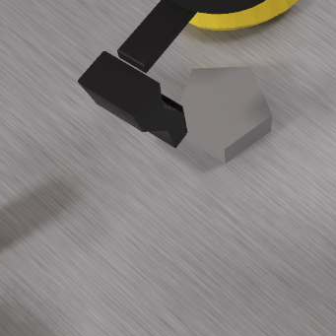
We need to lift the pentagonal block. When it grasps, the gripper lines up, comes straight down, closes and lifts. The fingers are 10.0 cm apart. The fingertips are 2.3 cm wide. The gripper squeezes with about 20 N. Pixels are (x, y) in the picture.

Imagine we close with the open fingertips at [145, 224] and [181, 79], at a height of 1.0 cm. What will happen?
A finger hits the pentagonal block on the way in.
